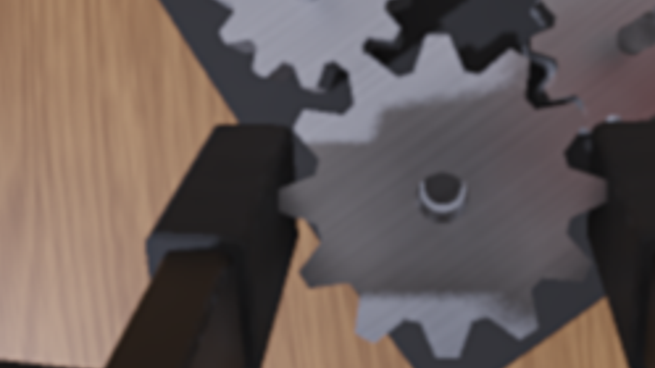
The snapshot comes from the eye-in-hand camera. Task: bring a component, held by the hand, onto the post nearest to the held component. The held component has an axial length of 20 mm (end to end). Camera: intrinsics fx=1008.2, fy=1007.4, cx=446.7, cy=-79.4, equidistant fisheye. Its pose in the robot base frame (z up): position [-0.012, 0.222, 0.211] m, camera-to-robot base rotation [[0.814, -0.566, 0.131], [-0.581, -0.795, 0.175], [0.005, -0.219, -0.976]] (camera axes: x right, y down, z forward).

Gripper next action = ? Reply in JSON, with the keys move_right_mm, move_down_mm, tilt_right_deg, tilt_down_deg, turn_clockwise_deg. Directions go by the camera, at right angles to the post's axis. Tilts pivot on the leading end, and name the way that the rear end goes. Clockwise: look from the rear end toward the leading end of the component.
{"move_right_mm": 0.0, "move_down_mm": -0.1, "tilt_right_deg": 0, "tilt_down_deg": 0, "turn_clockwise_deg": 0}
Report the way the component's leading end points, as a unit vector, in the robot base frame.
[0.00, 0.00, -1.00]
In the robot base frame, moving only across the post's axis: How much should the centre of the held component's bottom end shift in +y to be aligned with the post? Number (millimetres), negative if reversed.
0.1
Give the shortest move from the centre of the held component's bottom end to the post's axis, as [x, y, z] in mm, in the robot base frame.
[0.0, 0.1, 0.0]
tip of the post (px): (442, 186)
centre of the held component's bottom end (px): (442, 189)
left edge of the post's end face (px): (423, 186)
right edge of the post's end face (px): (462, 186)
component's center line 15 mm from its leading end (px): (442, 195)
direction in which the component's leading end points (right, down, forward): [0.00, 0.22, 0.98]
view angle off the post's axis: 2°
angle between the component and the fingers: 21°
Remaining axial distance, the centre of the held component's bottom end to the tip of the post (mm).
Unclear when looking along the axis: about 6 to 21 mm. A look from the side would settle it.
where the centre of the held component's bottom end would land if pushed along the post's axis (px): (442, 186)
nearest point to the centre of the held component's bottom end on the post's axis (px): (442, 189)
